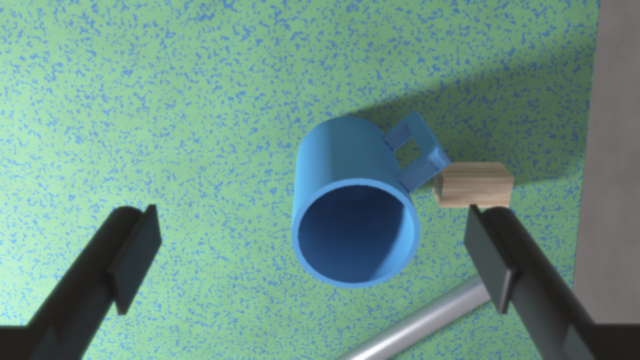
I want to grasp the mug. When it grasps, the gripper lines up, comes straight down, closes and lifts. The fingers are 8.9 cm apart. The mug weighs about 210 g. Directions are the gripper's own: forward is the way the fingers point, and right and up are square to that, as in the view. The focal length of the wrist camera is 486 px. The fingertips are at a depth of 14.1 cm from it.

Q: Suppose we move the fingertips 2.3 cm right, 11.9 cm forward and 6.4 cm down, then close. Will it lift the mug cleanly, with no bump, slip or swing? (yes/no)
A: yes
